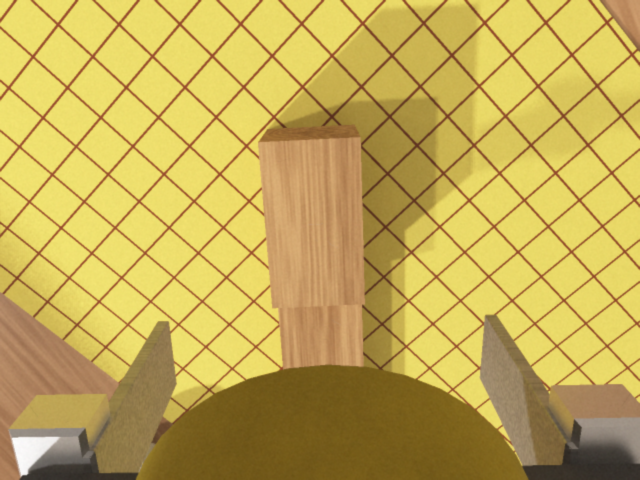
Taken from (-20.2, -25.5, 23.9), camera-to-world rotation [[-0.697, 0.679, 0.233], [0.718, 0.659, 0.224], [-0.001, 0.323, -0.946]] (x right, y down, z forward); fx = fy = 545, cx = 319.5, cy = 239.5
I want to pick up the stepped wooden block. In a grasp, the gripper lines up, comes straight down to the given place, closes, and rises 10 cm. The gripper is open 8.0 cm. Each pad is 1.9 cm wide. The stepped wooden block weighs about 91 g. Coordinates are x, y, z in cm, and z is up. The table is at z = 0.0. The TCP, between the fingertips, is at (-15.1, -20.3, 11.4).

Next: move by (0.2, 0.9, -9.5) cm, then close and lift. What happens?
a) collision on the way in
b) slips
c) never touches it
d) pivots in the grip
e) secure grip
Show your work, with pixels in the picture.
Open fingertips: (242, 253) and (429, 249)
Their height above the table: 1.9 cm
Way in: clear.
The fingers overlap it by 1.8 cm from their tips.
Width at the pads: 3.8 cm
Once gripped, the pads press on it head-on.
Weight: about 91 g
Center of mass: (318, 273), 1.2 cm horizontally from the middle of where it's gripped
The pads can hold that.
Answer: e
